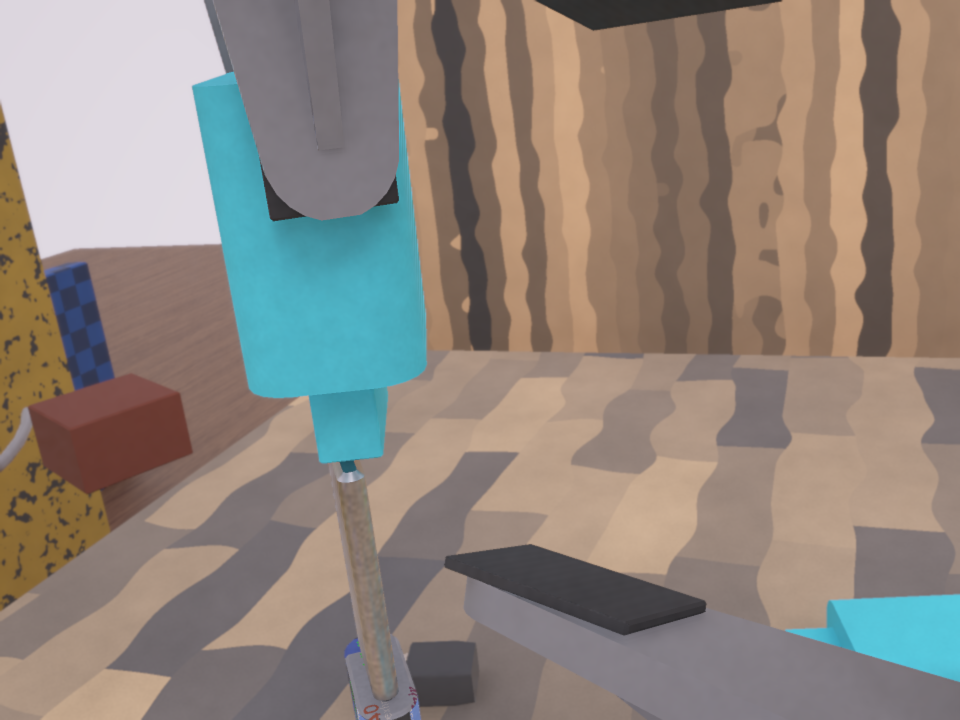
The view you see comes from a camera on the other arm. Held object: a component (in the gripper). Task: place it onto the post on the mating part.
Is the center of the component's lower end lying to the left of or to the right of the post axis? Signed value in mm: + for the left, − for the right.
-2.6

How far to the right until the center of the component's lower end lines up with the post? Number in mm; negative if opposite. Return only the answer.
-2.6

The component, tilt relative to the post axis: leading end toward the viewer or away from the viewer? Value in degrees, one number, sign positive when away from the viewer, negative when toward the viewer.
2.4

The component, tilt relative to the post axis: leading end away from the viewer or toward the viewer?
Away

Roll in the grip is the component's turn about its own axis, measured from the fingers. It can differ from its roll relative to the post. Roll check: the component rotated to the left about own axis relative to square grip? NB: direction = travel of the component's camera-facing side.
Yes

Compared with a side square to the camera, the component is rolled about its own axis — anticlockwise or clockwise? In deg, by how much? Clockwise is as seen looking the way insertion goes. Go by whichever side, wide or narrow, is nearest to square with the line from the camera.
7.1 degrees clockwise

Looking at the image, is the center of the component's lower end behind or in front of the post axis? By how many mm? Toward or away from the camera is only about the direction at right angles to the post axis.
5.4 mm behind

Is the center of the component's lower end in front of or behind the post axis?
Behind

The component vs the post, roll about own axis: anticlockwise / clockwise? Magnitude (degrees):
12.6 degrees clockwise

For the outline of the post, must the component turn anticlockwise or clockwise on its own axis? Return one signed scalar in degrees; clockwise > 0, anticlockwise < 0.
-12.6
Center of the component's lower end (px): (356, 427)
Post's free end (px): (342, 451)
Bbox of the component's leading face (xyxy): [319, 395, 388, 464]
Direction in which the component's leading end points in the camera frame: [0.09, 0.93, 0.35]
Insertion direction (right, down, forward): [0.10, 0.94, 0.31]
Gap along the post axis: 1.3 mm
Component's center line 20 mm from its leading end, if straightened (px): (337, 304)
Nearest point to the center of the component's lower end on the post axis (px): (341, 443)
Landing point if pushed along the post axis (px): (357, 435)
